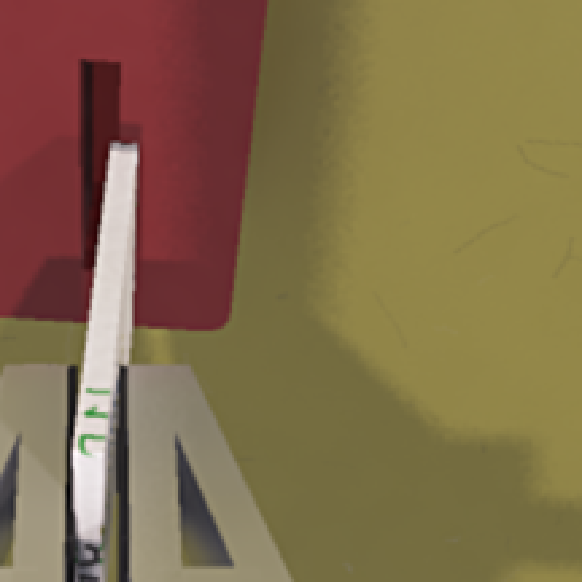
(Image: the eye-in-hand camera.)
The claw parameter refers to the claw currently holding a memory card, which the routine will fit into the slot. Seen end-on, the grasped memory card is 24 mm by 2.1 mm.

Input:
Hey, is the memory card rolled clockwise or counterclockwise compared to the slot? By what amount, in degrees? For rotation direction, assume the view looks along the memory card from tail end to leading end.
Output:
0 degrees
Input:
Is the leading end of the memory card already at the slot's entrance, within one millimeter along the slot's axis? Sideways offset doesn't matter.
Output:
no
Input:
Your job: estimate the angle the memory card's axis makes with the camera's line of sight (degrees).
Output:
45 degrees
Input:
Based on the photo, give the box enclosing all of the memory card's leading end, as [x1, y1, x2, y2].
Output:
[109, 140, 137, 333]
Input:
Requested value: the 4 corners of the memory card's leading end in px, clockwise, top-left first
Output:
x=112, y=140, x=137, y=142, x=131, y=333, x=109, y=332
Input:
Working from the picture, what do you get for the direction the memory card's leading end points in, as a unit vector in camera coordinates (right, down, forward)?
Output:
[0.09, -0.79, 0.61]
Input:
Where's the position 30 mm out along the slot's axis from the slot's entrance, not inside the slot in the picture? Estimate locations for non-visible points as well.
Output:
x=64, y=437
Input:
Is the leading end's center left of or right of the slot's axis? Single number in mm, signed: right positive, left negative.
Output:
2.9
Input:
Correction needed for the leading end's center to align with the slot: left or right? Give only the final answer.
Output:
left
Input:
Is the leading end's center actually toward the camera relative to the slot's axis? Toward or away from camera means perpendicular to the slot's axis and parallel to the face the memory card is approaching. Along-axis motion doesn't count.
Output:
no
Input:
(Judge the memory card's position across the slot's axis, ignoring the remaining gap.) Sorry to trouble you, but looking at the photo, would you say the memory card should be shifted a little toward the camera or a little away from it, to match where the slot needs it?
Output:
toward
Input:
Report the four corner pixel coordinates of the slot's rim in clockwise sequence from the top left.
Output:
x=78, y=59, x=121, y=62, x=117, y=272, x=81, y=269
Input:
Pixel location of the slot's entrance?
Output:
x=99, y=174
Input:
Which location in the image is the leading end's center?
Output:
x=122, y=244
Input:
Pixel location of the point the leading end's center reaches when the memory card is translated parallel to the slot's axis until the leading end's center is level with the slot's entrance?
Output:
x=128, y=194
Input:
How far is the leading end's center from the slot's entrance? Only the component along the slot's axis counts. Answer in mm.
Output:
6.5 mm
